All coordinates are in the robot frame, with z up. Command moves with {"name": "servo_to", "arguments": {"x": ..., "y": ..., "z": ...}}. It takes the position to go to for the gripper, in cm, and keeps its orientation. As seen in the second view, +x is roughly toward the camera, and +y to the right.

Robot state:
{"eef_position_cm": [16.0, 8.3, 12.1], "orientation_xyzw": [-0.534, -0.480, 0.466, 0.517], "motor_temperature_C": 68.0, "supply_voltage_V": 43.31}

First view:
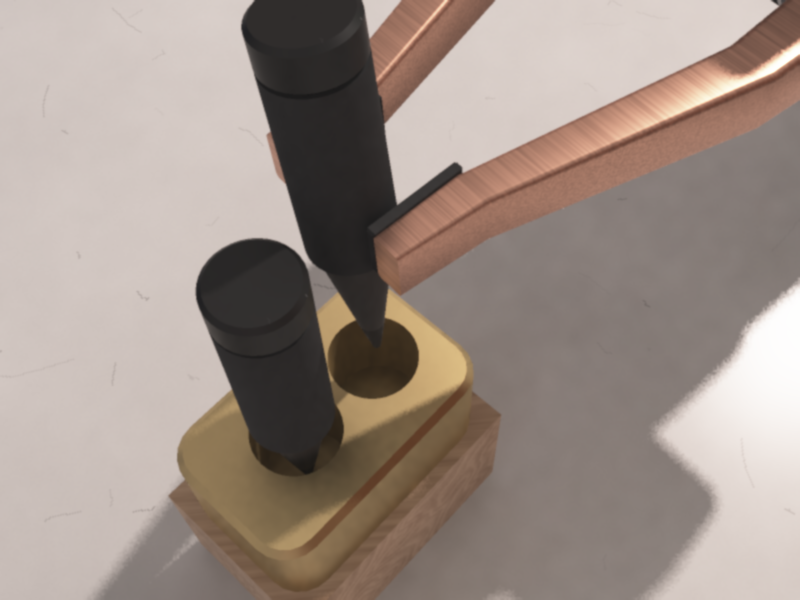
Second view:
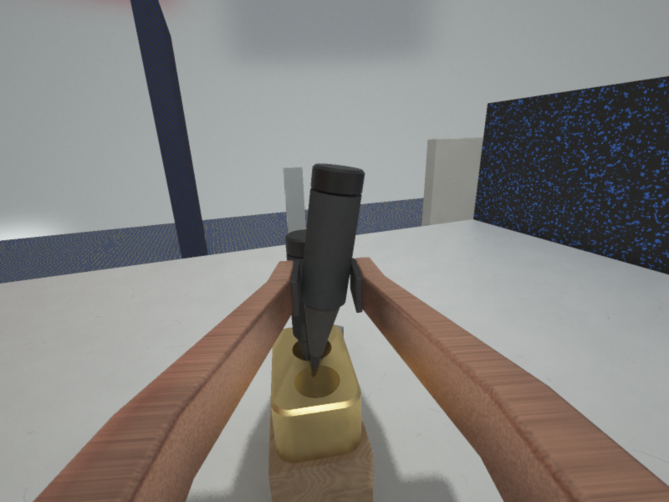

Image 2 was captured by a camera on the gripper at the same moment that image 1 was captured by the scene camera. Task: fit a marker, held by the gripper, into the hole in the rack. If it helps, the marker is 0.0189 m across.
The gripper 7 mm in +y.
{"name": "servo_to", "arguments": {"x": 16.0, "y": 9.0, "z": 12.1}}

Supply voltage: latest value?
43.31 V

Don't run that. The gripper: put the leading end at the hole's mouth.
{"name": "servo_to", "arguments": {"x": 15.9, "y": 8.4, "z": 11.4}}
